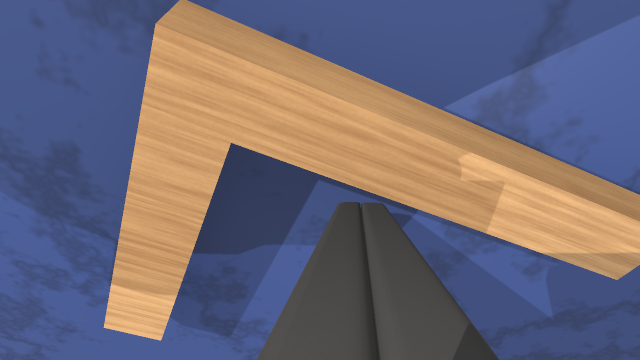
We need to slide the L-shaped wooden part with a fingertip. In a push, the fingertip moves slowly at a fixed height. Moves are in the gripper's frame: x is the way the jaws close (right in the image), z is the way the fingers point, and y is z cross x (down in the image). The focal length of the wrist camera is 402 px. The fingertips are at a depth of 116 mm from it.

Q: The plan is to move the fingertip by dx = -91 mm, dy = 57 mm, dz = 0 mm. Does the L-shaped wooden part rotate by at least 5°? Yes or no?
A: Yes

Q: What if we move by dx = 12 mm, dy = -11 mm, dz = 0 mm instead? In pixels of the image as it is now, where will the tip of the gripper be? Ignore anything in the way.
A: (408, 180)
